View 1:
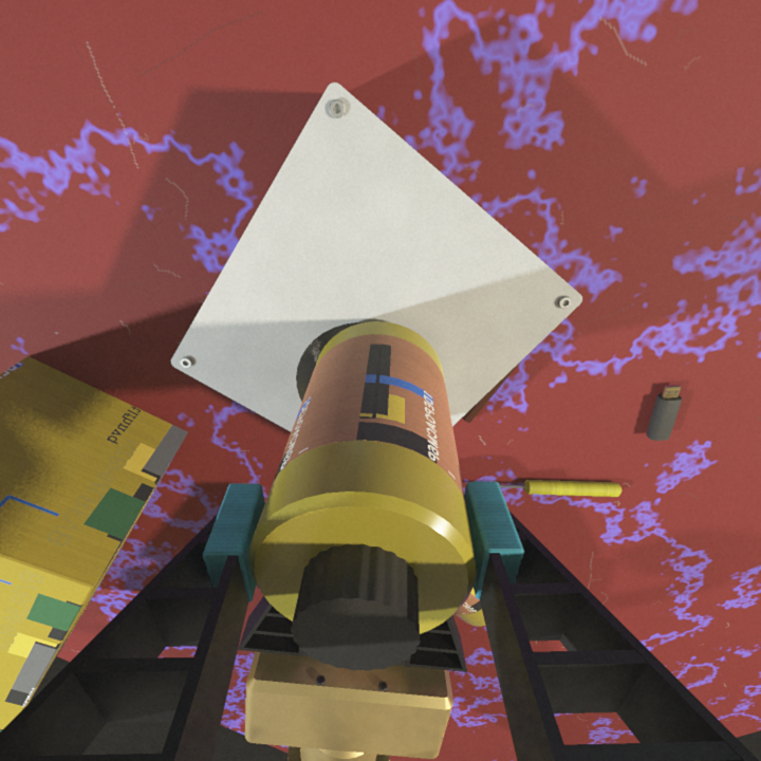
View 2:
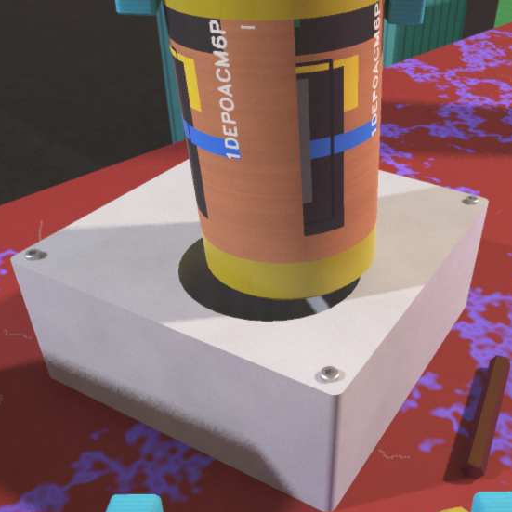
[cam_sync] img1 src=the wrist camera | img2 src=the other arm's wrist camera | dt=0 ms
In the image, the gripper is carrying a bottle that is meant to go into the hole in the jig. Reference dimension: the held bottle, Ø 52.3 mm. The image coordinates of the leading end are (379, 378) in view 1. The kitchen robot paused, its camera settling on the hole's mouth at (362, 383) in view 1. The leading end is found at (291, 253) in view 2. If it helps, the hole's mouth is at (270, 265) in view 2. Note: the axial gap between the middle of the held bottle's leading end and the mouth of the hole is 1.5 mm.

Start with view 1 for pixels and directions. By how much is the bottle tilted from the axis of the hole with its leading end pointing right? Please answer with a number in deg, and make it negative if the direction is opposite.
3
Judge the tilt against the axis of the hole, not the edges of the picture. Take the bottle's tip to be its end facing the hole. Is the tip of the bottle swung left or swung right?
It's swung right.
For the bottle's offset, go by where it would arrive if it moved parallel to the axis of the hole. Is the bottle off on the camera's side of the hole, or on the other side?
the camera's side
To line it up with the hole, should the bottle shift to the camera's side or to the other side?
the other side
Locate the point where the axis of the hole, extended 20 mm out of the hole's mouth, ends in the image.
(361, 411)
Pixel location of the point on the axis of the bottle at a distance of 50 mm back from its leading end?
(371, 459)
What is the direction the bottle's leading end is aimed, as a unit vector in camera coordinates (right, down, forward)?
[0.06, -0.50, 0.87]
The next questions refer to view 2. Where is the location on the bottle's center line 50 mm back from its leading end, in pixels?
(280, 90)
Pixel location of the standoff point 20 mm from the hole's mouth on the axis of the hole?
(269, 206)
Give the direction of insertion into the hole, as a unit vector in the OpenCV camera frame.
[-0.04, 0.77, 0.64]
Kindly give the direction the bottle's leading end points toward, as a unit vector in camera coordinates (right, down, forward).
[0.01, 0.77, 0.64]
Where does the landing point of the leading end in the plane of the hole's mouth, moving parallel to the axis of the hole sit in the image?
(291, 257)
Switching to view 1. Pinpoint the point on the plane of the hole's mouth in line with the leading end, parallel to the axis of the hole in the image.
(379, 376)
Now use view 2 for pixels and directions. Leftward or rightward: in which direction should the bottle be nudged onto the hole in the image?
Leftward
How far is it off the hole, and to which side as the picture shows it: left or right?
6.4 mm to the right
